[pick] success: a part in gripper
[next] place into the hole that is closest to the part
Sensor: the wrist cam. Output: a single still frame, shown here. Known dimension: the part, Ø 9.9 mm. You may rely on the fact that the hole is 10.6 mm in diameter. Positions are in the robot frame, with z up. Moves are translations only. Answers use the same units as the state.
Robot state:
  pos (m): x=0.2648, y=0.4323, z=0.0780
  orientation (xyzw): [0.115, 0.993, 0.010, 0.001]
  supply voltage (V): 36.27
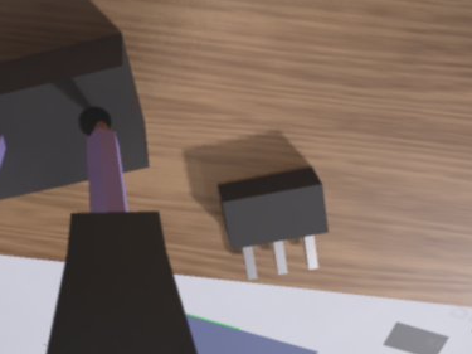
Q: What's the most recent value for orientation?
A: [0.115, 0.993, 0.010, 0.001]
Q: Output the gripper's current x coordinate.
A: 0.2648
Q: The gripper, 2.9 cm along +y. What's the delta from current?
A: x=0.0000, y=0.0290, z=0.0000
